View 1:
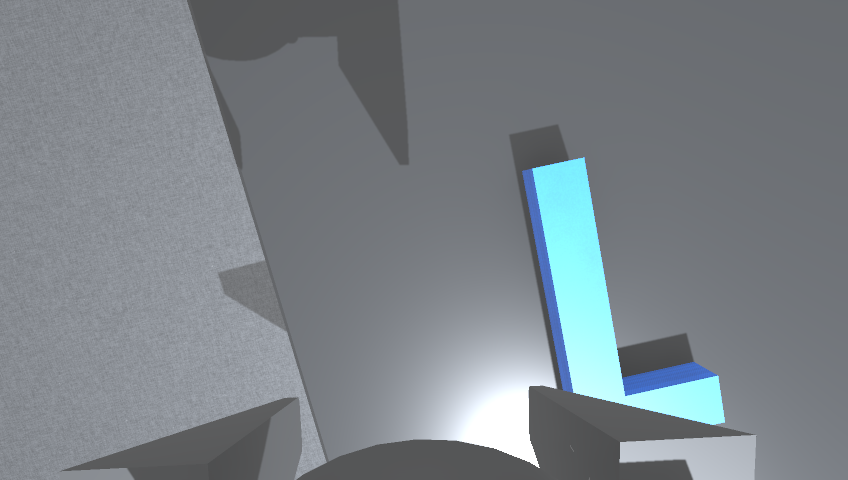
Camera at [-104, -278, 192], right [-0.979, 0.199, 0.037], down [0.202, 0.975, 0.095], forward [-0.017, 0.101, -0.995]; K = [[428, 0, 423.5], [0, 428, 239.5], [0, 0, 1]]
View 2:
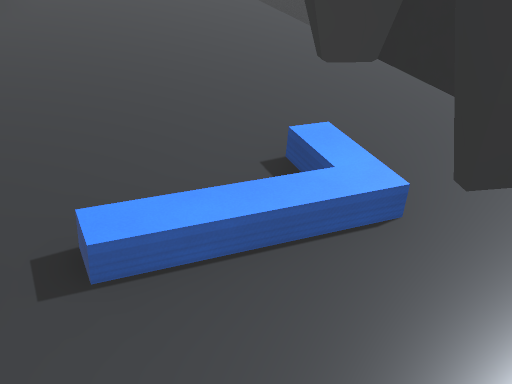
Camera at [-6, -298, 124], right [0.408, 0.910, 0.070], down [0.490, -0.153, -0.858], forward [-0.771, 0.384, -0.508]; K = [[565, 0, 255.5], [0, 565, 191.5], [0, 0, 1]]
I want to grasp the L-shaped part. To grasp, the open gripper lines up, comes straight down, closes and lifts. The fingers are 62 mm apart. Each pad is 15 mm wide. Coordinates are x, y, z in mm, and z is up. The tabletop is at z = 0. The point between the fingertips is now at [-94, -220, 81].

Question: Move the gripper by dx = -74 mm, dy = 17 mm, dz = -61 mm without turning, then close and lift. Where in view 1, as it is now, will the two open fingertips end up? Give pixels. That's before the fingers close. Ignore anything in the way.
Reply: [520, 349] and [666, 342]

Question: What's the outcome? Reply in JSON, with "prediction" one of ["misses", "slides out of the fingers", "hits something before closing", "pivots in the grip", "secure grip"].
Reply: {"prediction": "misses"}

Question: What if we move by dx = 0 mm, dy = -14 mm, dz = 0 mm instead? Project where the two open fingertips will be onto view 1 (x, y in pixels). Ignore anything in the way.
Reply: [288, 374] and [519, 363]

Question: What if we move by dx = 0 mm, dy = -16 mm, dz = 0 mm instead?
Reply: [287, 368] and [518, 358]

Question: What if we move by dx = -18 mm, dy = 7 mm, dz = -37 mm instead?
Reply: [379, 377] and [551, 369]
